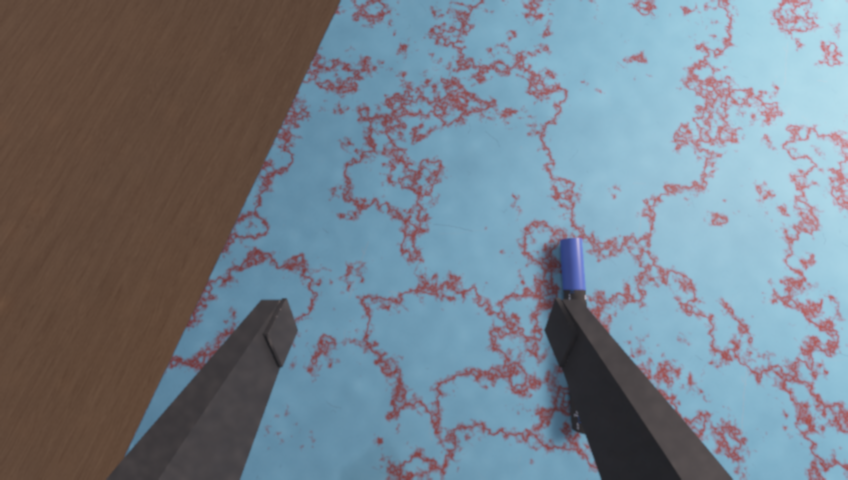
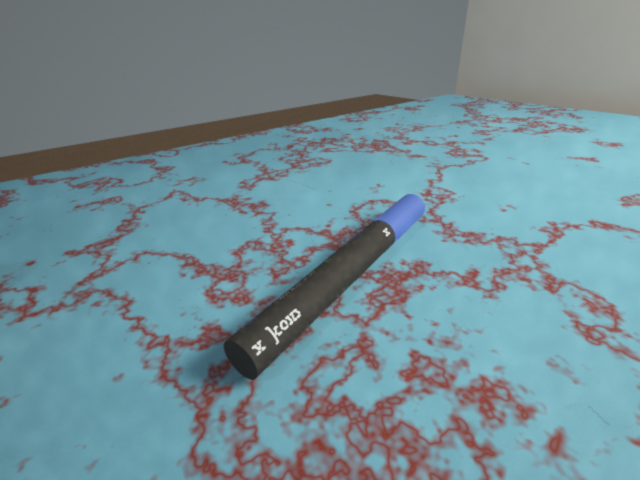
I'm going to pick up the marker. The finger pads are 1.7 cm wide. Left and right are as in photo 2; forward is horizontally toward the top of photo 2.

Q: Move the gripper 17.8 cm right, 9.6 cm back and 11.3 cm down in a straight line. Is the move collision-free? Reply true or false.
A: true
